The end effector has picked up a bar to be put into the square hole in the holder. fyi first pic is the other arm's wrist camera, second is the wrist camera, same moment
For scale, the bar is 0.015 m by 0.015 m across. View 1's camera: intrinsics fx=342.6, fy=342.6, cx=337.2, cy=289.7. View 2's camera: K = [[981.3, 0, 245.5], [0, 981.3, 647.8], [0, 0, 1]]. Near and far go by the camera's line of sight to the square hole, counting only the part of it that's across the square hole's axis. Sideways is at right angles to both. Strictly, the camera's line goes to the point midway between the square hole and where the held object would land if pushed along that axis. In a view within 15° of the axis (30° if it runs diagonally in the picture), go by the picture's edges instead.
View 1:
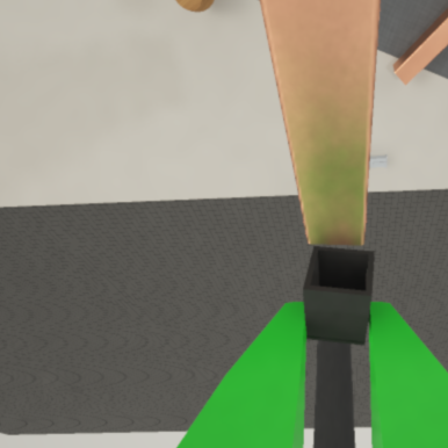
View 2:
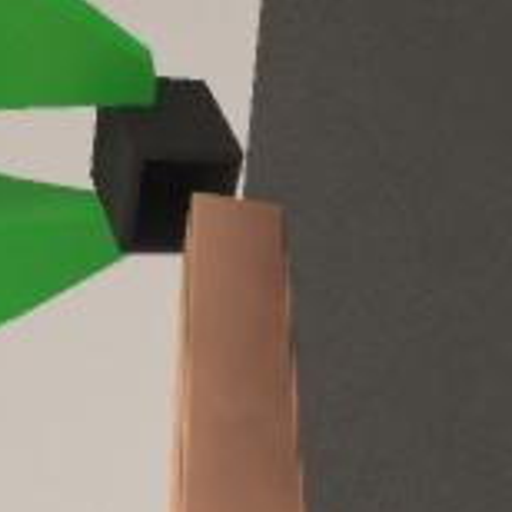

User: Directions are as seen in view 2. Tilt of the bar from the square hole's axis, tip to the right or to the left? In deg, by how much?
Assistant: 14.1 deg right
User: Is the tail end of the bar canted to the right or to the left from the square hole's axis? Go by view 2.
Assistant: Left
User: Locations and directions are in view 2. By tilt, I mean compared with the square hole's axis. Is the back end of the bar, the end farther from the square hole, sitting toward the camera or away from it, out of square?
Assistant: Toward the camera
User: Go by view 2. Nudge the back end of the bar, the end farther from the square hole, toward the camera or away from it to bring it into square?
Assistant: Away from it
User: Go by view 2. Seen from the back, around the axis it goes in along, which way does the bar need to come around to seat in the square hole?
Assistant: Clockwise
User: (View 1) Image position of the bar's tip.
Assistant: (337, 221)
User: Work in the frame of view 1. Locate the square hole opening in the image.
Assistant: (340, 269)
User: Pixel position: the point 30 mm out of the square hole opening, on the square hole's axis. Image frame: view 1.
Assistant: (345, 171)
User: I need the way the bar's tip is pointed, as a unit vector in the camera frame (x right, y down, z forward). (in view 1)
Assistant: [0.03, 0.44, 0.90]
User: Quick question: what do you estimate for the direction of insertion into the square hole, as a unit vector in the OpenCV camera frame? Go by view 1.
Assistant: [-0.03, 0.69, 0.72]
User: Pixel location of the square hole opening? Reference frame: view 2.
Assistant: (181, 204)
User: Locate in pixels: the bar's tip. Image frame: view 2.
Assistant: (231, 242)
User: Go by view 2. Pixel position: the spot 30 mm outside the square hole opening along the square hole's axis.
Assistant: (234, 319)
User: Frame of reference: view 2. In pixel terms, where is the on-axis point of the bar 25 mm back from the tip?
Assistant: (232, 336)
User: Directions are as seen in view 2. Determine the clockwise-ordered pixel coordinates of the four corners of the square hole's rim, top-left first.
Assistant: (144, 159), (233, 163), (214, 245), (131, 244)
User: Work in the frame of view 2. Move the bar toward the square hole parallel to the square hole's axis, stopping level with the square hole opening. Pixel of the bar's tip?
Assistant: (208, 195)
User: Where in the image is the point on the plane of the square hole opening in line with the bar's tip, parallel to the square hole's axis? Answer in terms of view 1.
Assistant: (336, 258)
